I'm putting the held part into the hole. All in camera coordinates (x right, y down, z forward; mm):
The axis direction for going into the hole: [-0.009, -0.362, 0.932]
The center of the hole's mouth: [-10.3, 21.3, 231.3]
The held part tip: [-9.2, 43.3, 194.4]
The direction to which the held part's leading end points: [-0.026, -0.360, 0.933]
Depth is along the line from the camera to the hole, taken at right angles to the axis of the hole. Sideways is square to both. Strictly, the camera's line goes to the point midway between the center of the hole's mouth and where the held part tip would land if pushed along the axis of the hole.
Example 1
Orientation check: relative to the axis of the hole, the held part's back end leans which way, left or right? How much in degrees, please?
1° right

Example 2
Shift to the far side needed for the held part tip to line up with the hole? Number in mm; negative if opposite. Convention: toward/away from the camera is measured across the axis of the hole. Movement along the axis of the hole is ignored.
-7

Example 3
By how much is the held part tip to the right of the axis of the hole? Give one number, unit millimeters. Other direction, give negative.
1

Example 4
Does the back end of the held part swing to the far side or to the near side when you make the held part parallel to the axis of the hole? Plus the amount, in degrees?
0°
